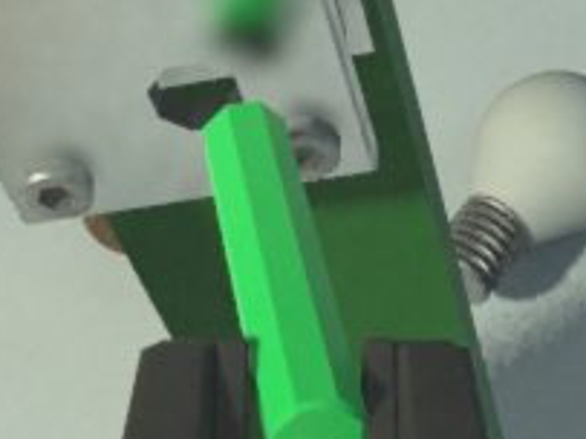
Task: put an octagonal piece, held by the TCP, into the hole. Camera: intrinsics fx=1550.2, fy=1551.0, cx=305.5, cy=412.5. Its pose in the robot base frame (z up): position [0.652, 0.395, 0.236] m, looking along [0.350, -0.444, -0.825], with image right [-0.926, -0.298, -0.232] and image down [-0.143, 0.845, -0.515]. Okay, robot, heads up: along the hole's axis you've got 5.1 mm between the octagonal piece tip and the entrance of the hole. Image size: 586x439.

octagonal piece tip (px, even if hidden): (244, 134)
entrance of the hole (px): (195, 97)
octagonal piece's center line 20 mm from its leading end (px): (282, 290)
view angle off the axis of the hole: 47 degrees
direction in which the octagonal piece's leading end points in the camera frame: [-0.17, -0.69, 0.70]
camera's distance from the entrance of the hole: 13.3 cm
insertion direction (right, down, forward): [0.00, -0.85, 0.53]
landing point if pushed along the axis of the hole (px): (245, 88)
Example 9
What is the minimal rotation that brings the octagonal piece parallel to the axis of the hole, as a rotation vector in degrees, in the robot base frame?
[-10, -3, -12]
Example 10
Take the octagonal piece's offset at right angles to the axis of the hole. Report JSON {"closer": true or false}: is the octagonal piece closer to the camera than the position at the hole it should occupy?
{"closer": true}
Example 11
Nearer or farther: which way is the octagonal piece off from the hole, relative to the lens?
Nearer
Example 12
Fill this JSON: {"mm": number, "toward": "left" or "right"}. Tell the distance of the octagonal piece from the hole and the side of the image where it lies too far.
{"mm": 4, "toward": "right"}
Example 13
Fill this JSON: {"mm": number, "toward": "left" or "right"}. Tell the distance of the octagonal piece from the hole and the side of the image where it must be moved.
{"mm": 4, "toward": "left"}
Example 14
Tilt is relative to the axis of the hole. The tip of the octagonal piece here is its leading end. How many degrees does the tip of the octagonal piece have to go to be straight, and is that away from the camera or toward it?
14°, toward the camera
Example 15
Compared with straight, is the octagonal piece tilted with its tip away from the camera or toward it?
It's tilted with its tip away from the camera.
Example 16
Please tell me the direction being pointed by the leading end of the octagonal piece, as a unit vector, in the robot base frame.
[0.50, -0.85, -0.18]
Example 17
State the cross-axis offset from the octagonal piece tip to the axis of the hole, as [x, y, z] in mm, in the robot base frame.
[4.1, 1.3, 0.0]
